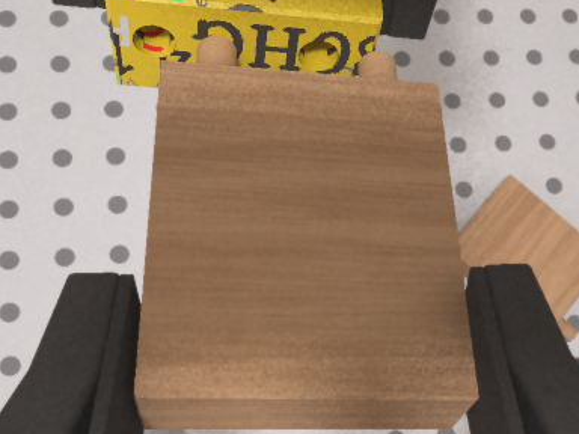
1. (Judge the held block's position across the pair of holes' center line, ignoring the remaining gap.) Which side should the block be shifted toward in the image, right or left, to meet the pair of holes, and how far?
Left, 11 mm
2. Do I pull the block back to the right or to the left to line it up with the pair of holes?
left
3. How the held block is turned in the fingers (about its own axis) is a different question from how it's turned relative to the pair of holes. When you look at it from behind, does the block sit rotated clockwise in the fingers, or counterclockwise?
clockwise
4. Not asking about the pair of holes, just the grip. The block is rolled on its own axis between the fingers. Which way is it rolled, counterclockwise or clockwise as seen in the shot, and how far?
Clockwise, 7°
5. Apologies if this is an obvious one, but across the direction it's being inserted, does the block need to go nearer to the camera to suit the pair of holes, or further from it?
nearer
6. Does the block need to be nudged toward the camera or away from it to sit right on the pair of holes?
Toward it
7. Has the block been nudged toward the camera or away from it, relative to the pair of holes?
Away from it
